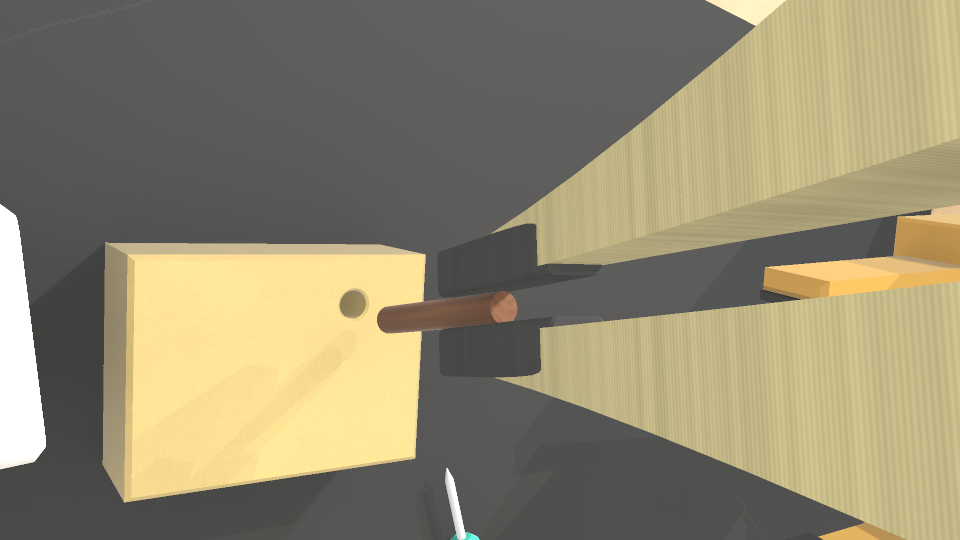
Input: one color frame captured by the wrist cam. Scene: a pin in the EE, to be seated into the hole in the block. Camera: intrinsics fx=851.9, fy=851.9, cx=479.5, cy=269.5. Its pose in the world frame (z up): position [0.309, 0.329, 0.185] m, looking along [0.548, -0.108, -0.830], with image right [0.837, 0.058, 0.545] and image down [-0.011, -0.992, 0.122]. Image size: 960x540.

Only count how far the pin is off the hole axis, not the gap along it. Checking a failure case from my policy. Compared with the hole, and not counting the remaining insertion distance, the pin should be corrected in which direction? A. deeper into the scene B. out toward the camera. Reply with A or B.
B
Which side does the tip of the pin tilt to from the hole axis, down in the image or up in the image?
down
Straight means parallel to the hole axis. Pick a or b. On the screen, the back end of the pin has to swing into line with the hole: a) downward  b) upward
a
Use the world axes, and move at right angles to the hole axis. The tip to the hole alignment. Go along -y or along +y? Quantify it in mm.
+y, 2 mm
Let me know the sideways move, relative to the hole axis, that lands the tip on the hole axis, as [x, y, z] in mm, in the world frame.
[-4.6, 2.1, 0.0]
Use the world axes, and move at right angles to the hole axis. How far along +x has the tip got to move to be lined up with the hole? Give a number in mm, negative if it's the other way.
-5
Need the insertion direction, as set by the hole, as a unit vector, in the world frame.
[0.00, 0.00, -1.00]
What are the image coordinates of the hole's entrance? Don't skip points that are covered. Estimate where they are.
(353, 304)
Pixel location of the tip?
(389, 319)
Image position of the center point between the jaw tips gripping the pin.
(460, 313)
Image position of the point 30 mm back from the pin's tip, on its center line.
(470, 311)
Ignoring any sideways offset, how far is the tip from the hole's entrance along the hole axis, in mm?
7 mm
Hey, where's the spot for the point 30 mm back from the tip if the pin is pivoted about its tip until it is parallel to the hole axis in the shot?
(466, 349)
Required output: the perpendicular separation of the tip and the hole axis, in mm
5 mm
